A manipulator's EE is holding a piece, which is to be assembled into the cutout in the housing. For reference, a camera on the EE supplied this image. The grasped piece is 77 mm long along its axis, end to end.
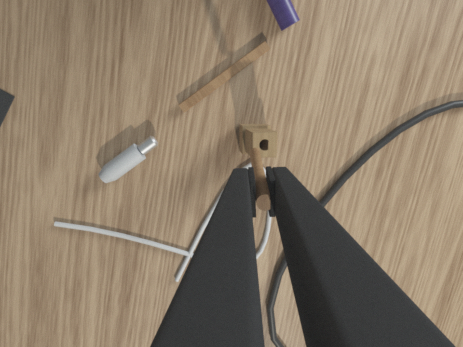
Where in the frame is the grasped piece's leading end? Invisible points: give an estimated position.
(255, 153)
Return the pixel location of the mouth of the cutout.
(264, 145)
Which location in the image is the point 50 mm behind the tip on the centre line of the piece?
(260, 180)
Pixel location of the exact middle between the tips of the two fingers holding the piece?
(259, 183)
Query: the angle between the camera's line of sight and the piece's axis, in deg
15.2°
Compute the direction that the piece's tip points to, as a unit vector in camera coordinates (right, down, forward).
[0.02, -0.32, 0.95]
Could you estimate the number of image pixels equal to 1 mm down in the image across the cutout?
1.5
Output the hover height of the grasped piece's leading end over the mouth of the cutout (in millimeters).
10 mm
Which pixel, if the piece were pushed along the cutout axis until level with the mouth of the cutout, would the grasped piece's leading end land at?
(252, 150)
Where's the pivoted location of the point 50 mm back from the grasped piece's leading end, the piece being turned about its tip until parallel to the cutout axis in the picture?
(276, 170)
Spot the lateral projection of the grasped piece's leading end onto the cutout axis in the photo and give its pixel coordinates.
(268, 147)
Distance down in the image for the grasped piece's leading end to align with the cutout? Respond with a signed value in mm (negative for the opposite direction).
-4
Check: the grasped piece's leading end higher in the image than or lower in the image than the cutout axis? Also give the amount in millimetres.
lower, 4 mm
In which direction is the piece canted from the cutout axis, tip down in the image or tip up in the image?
up
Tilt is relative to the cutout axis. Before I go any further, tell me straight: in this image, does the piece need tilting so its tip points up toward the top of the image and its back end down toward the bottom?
No
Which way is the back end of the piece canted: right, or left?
It's canted left.
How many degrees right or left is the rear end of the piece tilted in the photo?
8.2° left.
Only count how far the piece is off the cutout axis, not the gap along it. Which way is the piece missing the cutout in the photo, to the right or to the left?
It's missing it to the left.
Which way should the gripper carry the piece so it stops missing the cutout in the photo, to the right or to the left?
It should carry it to the right.
